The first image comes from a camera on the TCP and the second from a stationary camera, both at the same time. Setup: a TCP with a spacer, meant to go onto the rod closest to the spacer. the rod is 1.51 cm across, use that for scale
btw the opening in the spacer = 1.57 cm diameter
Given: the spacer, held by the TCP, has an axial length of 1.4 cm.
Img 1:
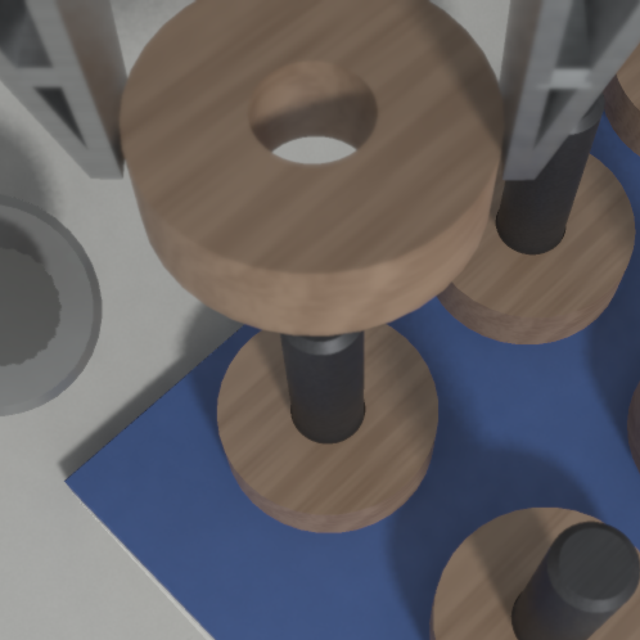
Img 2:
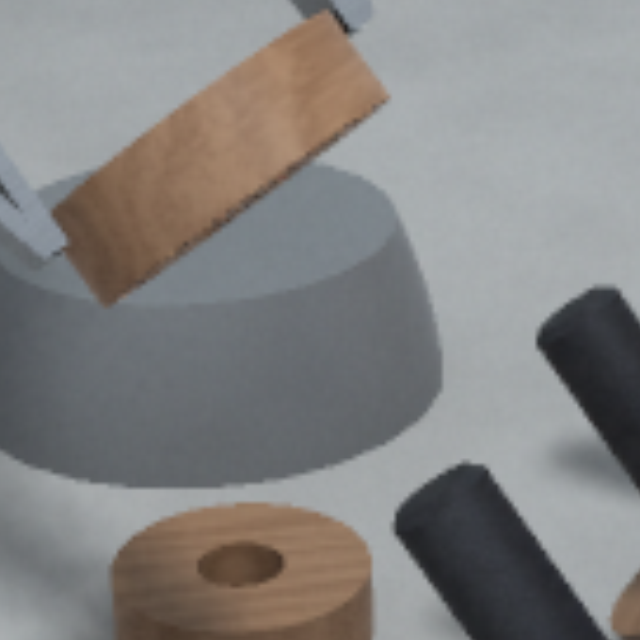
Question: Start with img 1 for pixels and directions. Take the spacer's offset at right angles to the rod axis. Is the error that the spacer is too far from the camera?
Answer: No
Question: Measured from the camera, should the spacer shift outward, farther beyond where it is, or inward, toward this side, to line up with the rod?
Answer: Outward
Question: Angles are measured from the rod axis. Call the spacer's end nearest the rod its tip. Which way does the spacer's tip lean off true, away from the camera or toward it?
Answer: Toward
